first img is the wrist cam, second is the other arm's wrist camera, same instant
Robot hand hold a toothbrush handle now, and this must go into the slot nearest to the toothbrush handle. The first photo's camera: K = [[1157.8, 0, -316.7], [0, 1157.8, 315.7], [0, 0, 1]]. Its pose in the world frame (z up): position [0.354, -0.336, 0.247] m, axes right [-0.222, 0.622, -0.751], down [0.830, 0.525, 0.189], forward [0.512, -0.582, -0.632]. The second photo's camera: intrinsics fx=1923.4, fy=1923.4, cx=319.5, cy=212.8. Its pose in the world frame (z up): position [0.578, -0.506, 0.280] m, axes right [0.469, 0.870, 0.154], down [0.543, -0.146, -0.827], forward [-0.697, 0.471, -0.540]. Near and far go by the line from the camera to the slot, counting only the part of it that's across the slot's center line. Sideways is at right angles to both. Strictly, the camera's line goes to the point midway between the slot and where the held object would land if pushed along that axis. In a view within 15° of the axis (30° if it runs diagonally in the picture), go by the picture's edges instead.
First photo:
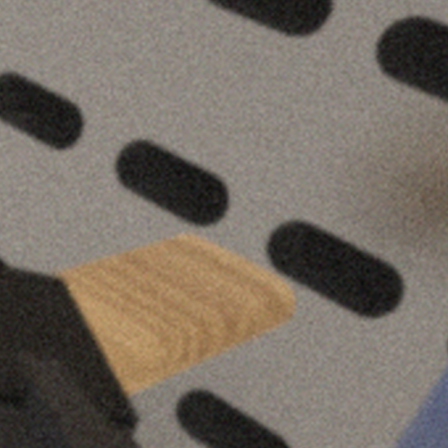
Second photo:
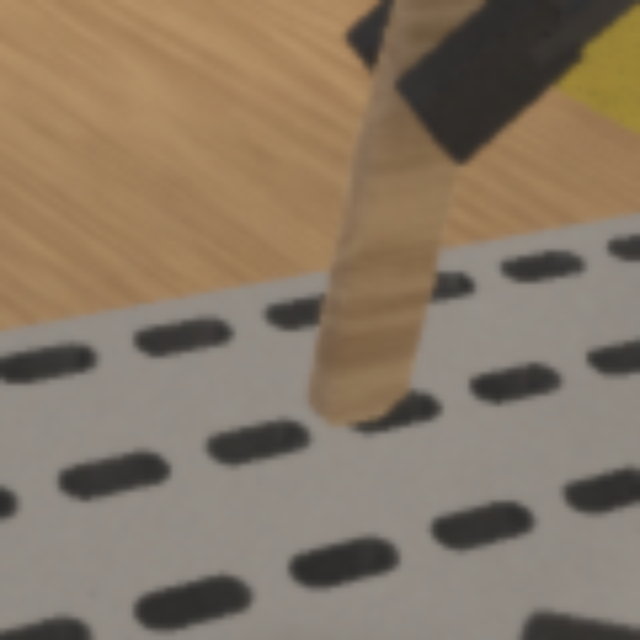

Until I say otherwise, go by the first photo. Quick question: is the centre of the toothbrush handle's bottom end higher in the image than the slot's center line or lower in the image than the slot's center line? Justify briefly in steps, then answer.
Leading end at (242, 274), slot at (332, 268)
Gap along the axis ≈ 26.5 mm
Pushed straight in, it lands at (332, 241)
Its miss has a component of 25.7 px toward the top of the picture
Scale that way ≈ 7.64 px/mm
Offset = 25.7 / 7.64 = 3.4 mm
Answer: higher

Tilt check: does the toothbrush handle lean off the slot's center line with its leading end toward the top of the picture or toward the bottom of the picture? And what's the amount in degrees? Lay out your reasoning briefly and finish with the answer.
Leading end at (242, 274)
20 mm back along its center line: (159, 305)
If it were straight, that would be at (159, 305)
The difference has a component of 0.0 px toward the bottom of the picture
At about 9.44 px/mm, that's 0.0 / 9.44 = 0.0 mm
Its rear end leans asin(0.0 / 20) = 0° that way
Answer: 0 degrees

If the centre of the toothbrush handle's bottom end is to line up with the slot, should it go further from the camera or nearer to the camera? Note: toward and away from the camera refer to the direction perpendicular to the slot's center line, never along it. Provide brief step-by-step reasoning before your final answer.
The first photo: leading end at (242, 274), slot at (332, 268)
The second photo: leading end at (353, 414), slot at (344, 562)
Let g be the gap along the axis, d the offset away from the first photo's camera, and s the offset downward in the first photo
s ≈ -3.4 mm
In the first photo it looks 8.7 mm out along the axis: 0.38 g + 0.92 d + 0.02 s = 8.7
In the second photo it looks 20.5 mm out along the axis: 0.74 g - 0.68 d = 20.5
Solving: g = 26.4 mm, d = -1.4 mm
Answer: further

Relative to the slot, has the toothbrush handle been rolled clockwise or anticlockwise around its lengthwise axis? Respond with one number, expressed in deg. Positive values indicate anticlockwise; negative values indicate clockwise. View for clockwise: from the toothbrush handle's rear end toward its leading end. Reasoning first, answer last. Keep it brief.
Across its leading end, its midline runs from (206, 255) to (280, 294)
Matched to the slot, that would run from (206, 254) to (280, 295)
So it's rolled about 1° anticlockwise
Answer: 1
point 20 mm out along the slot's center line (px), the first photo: (267, 295)
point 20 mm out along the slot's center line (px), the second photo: (367, 460)
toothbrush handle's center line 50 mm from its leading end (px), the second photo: (417, 113)
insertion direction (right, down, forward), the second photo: [-0.15, 0.83, 0.54]
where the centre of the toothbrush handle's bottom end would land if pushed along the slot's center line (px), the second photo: (324, 551)
